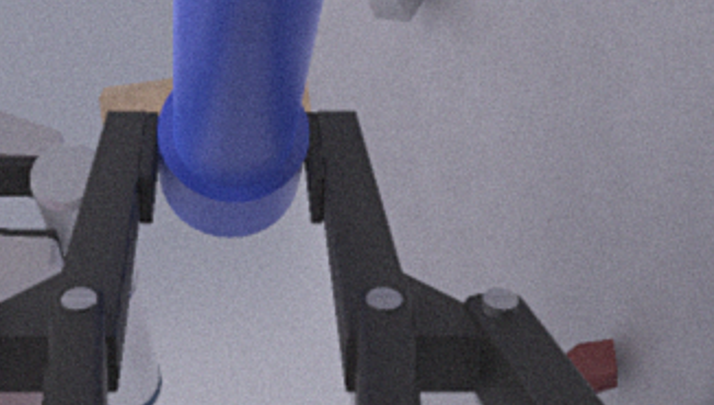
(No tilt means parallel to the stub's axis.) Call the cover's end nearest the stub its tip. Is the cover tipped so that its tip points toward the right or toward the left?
Its tip points toward the left.
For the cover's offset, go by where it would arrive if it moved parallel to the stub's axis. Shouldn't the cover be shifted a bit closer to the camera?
No
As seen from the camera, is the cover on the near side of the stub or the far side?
near
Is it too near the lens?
Yes
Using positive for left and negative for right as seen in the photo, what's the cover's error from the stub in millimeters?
-29 mm
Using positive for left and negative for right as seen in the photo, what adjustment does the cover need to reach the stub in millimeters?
+29 mm
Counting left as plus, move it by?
29 mm
